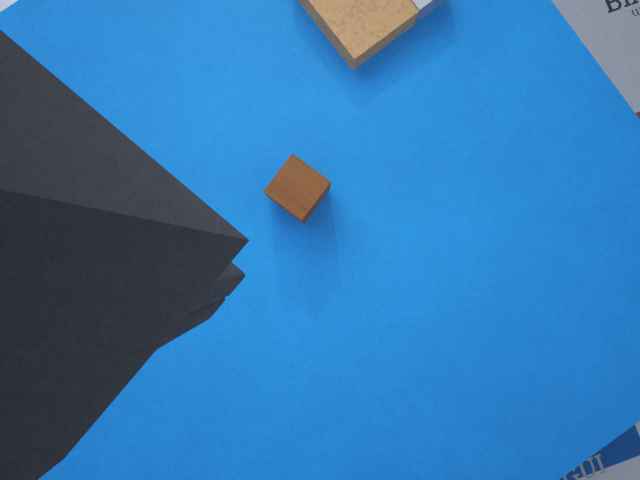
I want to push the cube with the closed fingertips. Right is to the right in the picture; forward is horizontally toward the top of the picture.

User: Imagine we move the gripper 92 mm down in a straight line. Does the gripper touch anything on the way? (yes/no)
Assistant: no
